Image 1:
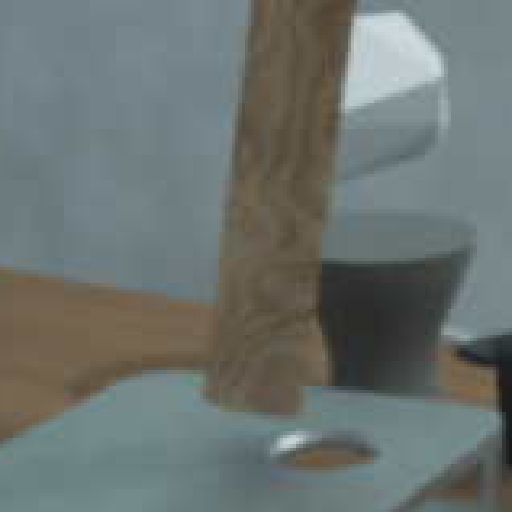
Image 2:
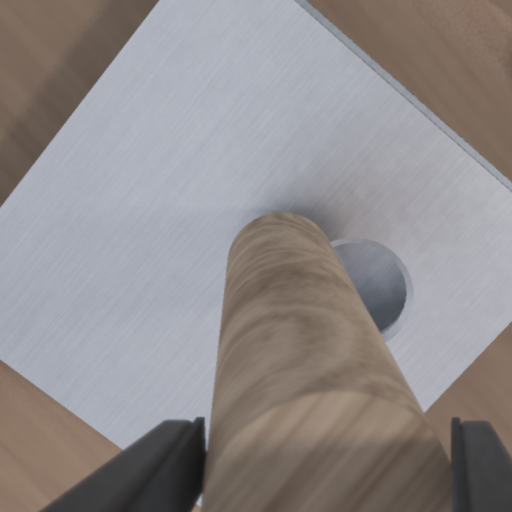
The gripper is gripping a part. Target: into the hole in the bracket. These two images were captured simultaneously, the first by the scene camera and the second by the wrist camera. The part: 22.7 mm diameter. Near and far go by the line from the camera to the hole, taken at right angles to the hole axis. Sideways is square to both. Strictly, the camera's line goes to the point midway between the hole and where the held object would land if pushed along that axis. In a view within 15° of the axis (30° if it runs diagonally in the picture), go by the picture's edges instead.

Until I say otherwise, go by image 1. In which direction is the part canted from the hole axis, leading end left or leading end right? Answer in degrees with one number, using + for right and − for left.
-11.7
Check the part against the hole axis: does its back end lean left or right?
Right
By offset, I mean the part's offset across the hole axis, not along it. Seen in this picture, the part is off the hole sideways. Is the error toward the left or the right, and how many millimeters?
Toward the left, 16.4 mm
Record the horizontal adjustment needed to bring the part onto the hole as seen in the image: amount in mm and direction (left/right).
16.4 mm right
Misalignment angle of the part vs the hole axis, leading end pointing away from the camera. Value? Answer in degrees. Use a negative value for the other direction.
-6.1
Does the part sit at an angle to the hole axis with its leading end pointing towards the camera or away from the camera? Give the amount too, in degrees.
Towards, 6.1°
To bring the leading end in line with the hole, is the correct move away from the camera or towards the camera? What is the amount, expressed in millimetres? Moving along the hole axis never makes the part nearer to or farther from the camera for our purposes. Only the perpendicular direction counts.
Towards, 6.7 mm
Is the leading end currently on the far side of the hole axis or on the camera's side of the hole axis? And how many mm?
Far side, 6.7 mm
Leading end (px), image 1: (251, 404)
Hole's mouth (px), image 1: (326, 449)
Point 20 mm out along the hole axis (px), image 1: (321, 365)
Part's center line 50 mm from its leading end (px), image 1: (280, 184)
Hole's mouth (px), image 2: (354, 294)
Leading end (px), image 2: (281, 264)
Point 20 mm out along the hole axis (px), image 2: (346, 325)
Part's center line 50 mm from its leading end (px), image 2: (295, 331)
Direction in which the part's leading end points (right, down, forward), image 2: [-0.22, -0.17, 0.96]
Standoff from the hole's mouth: 9.5 mm
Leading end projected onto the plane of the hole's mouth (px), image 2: (289, 252)
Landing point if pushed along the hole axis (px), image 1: (254, 443)
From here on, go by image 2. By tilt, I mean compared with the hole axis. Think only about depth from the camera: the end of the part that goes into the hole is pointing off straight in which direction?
Away from the camera
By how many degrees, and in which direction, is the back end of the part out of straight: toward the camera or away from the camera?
8.6°, toward the camera
